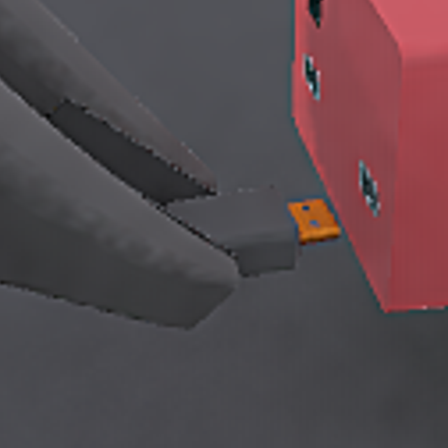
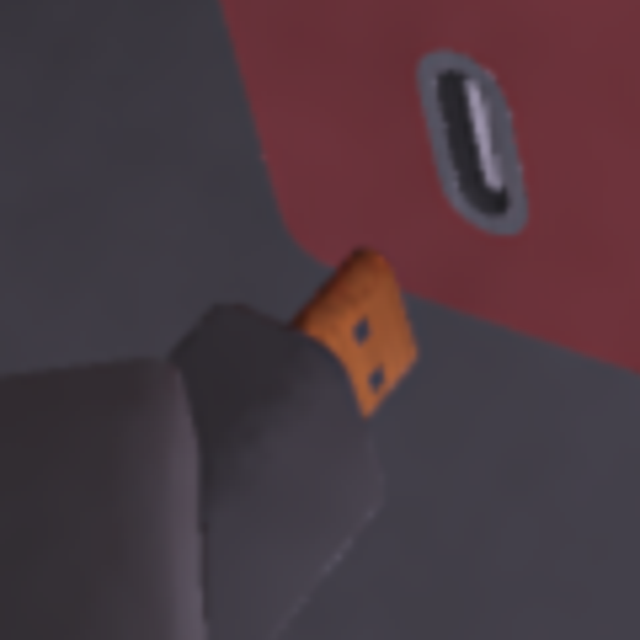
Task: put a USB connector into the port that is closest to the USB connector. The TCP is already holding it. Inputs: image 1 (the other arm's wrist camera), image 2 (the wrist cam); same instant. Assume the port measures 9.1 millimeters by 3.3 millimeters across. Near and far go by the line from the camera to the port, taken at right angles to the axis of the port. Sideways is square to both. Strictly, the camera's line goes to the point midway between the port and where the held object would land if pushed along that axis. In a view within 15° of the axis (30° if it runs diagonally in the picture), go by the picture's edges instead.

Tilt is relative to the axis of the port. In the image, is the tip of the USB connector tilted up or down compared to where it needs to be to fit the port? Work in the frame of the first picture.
up

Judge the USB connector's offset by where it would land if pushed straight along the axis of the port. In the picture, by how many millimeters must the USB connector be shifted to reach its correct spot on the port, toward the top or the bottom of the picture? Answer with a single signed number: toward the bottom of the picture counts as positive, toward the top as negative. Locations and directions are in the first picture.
-4.0 mm

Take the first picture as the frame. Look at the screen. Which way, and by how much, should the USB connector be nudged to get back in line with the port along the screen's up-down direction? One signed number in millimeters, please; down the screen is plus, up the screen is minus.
-4.0 mm

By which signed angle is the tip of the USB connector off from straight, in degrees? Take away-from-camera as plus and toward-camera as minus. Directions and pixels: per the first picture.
+5°

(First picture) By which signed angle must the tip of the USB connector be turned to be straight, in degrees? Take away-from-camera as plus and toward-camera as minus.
-5°

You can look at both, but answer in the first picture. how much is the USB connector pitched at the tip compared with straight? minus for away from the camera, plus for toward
-5°

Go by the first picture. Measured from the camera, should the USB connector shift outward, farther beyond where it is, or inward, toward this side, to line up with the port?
Outward

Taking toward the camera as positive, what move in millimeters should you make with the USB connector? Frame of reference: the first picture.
-3.5 mm
